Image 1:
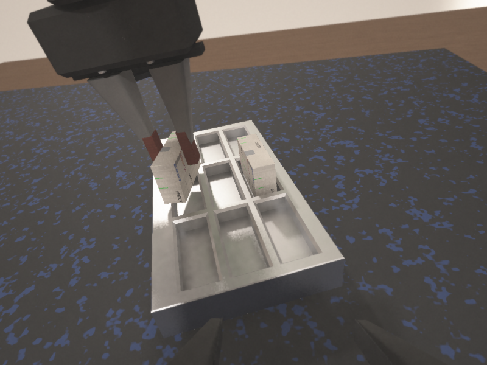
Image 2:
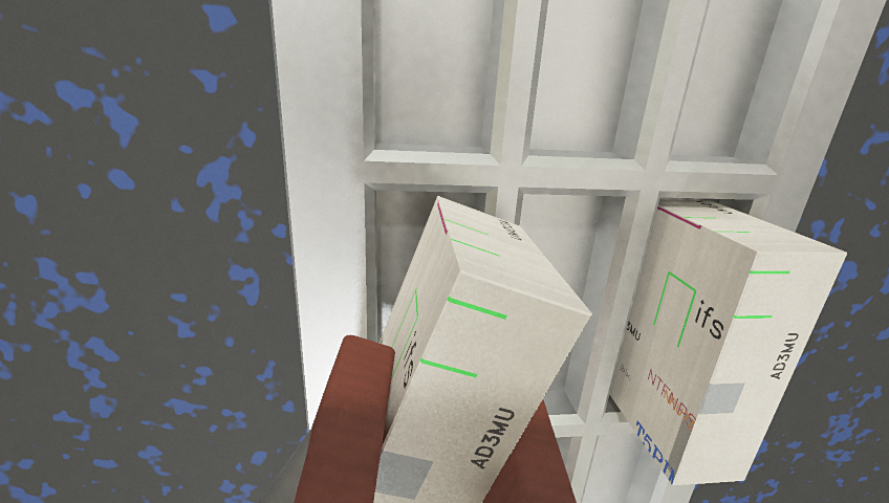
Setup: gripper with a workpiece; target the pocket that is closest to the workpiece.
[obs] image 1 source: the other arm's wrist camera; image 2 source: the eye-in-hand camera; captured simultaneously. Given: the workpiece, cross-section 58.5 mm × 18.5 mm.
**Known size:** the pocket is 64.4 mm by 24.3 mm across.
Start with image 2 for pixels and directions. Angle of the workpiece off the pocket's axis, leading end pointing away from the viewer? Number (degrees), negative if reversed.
1
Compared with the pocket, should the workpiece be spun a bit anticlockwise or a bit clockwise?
anticlockwise
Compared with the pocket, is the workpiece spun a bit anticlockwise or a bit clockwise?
clockwise
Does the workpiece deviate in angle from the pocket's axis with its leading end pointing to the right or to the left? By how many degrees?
right, 1°
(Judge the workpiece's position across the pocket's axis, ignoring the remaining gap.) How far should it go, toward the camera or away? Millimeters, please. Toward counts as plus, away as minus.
-2.7 mm
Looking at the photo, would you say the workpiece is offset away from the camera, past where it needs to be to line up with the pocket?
No
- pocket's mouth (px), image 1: (186, 189)
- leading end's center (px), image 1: (184, 182)
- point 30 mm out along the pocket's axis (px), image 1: (177, 160)
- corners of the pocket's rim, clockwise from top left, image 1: (171, 174), (195, 168), (204, 208), (174, 215)
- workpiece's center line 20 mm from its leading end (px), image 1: (178, 163)
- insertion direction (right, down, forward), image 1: [0.13, 0.81, 0.57]
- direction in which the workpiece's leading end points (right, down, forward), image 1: [0.15, 0.81, 0.56]
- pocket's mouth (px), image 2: (426, 324)
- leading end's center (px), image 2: (428, 328)
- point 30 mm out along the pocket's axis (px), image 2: (439, 416)
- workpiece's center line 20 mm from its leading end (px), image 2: (434, 387)
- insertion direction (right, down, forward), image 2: [-0.11, -0.38, 0.92]
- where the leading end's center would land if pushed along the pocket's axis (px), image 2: (426, 314)
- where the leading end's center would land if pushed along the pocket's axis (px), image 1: (185, 187)
